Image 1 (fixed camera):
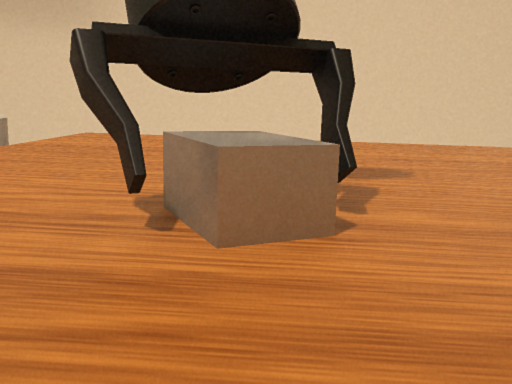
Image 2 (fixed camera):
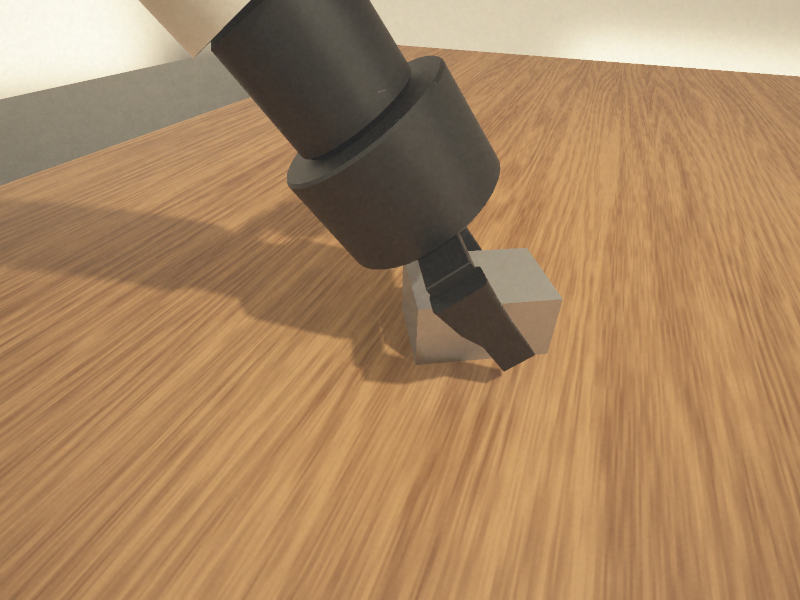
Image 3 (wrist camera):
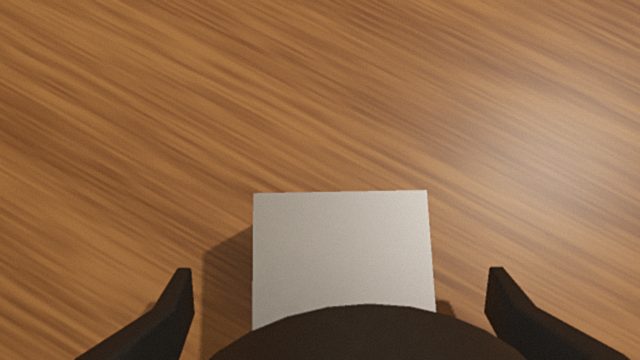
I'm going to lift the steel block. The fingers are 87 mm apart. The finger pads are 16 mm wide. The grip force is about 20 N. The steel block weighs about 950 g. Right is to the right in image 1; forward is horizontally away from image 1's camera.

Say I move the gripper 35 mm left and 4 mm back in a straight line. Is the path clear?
No
